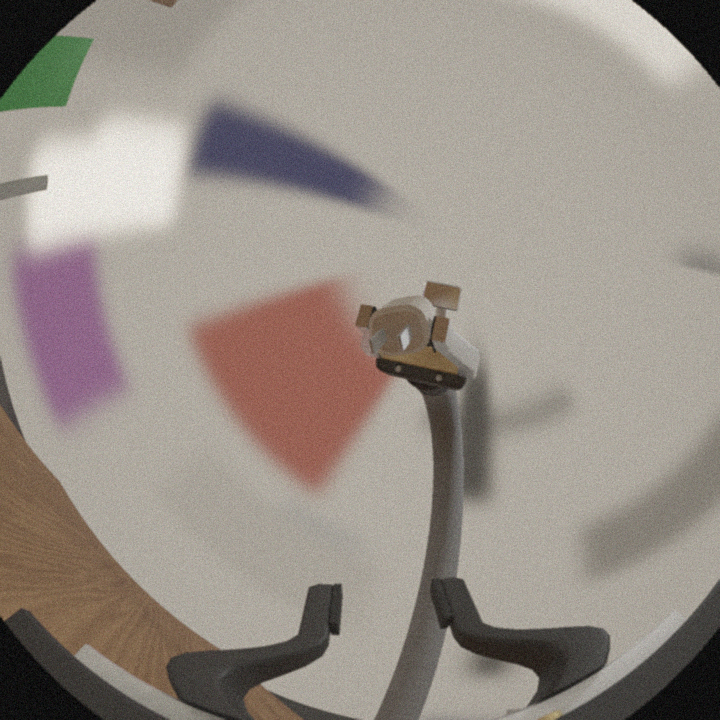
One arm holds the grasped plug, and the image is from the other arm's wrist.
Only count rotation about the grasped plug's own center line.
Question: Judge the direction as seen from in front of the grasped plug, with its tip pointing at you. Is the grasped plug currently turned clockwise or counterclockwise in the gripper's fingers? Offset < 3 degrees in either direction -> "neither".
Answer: Counterclockwise

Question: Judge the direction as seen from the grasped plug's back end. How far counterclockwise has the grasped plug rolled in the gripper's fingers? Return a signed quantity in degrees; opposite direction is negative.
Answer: -18

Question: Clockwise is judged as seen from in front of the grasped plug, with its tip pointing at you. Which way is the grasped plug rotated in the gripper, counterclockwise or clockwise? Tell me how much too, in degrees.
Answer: Counterclockwise, 18 degrees

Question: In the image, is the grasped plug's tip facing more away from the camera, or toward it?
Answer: Toward

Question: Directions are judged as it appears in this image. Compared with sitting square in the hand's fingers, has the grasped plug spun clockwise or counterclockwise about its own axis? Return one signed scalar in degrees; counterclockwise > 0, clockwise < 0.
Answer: 18
